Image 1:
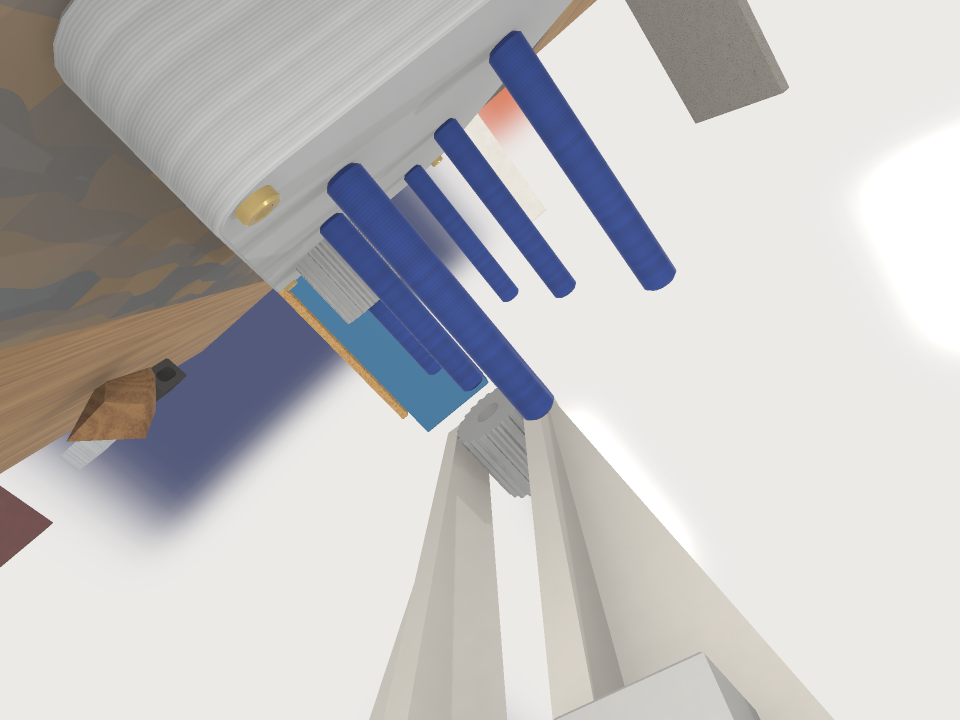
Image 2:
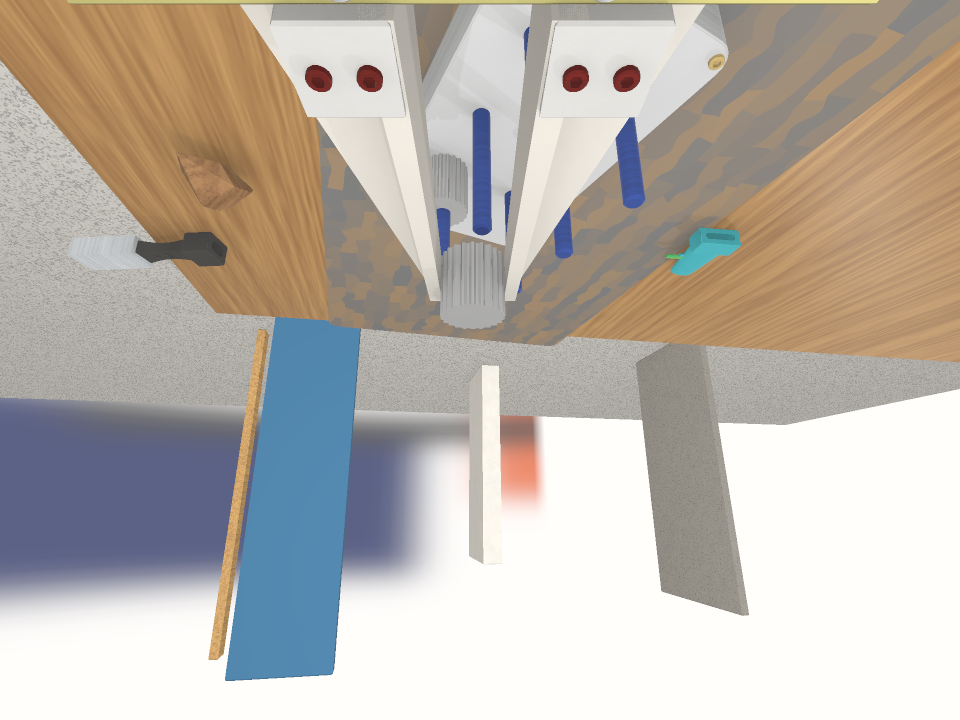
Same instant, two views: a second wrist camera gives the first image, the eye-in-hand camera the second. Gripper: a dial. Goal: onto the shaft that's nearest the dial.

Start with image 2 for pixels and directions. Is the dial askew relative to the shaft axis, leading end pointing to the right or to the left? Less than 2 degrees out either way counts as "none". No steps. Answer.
none

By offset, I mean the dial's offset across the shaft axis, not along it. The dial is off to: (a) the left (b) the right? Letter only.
a

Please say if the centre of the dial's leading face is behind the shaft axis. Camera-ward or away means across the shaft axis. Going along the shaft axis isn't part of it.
Yes

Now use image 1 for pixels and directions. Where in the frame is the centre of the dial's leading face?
x=487, y=412

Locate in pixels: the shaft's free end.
x=474, y=384

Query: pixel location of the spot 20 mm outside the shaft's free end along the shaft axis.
x=520, y=435

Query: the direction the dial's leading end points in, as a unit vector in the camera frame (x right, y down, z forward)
[-0.63, -0.72, -0.29]

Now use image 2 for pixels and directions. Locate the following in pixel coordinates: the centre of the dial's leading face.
x=472, y=258

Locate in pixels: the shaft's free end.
x=482, y=231

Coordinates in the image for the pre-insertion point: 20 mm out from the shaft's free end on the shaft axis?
x=482, y=281

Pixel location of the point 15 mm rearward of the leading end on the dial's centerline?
x=472, y=296

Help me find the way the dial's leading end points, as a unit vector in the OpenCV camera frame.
[0.00, -0.95, 0.31]

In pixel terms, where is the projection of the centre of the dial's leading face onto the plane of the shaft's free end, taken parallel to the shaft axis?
x=472, y=234

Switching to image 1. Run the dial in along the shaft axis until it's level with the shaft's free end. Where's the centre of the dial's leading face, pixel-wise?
x=465, y=387
